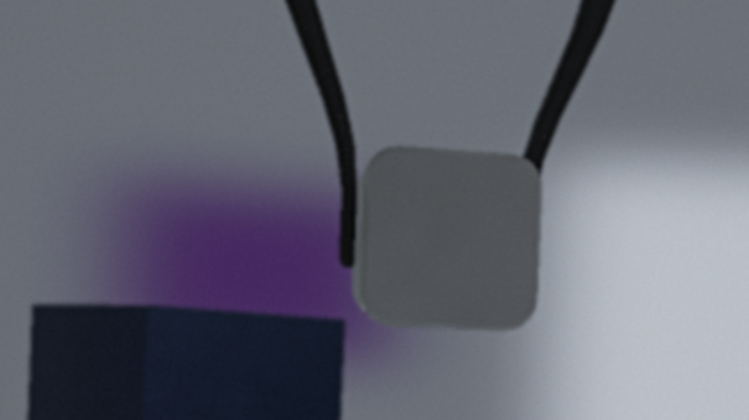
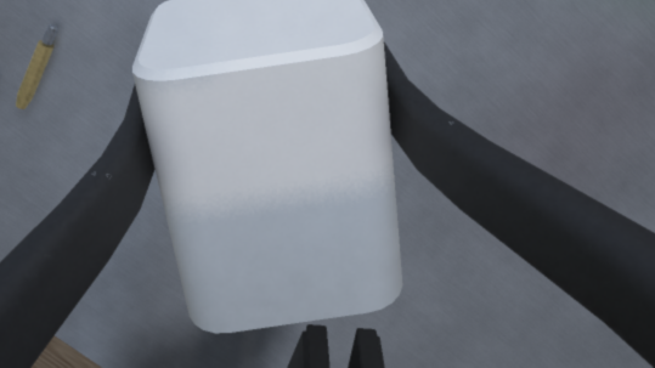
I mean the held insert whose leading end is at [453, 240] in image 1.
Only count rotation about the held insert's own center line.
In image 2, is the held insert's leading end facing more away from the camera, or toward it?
away
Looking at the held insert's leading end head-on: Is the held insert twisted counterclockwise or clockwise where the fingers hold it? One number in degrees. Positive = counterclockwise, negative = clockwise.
1
